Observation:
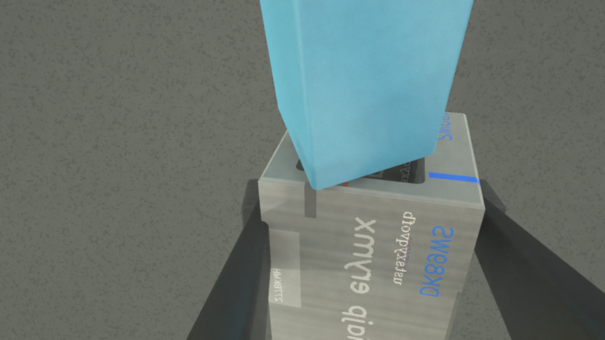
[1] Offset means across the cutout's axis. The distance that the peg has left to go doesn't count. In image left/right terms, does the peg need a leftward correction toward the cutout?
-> No
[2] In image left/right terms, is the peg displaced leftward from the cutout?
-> Yes
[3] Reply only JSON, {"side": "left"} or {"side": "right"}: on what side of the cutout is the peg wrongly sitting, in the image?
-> {"side": "left"}
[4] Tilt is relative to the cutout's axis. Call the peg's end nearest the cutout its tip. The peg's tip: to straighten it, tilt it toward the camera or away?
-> Toward, by 19.4°.
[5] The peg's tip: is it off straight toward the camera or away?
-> Away, by 19.4°.
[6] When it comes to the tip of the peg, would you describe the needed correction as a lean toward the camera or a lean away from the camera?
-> Toward
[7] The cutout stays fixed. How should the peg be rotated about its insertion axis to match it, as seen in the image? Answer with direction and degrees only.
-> clockwise 30.1 degrees
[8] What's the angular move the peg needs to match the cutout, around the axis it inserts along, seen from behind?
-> 30.1 degrees clockwise
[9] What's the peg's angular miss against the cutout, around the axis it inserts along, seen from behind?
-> 30.1 degrees counterclockwise
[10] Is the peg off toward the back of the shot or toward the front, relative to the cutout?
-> Toward the front
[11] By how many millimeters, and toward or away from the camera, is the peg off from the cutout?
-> 4 mm toward the camera.
